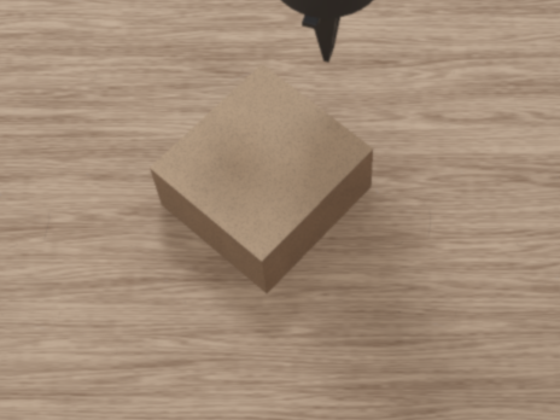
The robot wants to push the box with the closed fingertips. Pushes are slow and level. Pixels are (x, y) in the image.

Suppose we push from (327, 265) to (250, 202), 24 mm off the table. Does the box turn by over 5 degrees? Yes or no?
Yes
